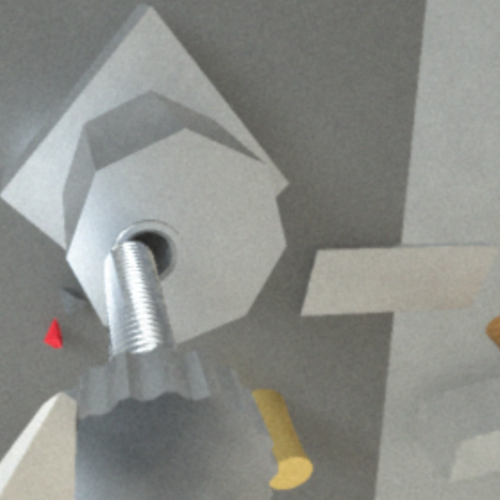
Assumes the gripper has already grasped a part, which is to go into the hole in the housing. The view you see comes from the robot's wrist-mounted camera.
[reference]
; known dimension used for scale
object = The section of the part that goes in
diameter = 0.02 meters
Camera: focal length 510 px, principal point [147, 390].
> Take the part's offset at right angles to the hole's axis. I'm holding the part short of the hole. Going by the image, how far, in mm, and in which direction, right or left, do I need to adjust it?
7.7 mm, right

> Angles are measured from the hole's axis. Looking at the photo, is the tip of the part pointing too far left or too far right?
It's pointing too far right.

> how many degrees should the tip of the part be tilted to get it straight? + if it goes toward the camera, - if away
+4°

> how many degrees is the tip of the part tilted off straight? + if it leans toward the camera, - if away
-4°

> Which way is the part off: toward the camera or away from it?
Toward the camera, 4.1 mm.
